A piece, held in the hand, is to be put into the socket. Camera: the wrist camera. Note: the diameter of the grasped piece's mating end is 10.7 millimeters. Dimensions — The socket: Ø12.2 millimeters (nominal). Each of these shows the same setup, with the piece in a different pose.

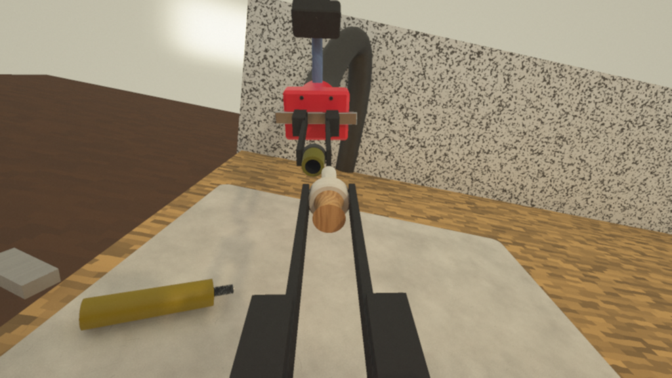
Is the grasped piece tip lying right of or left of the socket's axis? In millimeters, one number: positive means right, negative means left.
12.2
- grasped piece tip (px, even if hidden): [328, 172]
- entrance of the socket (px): [312, 166]
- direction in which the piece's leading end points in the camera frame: [-0.02, -0.44, 0.90]

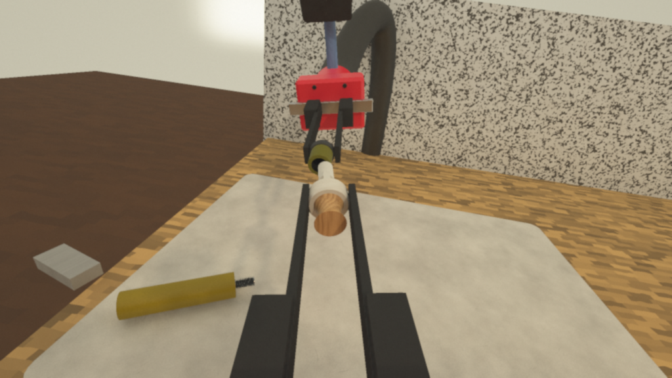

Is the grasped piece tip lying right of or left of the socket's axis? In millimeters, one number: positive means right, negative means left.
4.6
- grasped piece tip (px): [325, 167]
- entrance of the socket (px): [319, 165]
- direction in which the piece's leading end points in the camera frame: [-0.08, -0.55, 0.83]
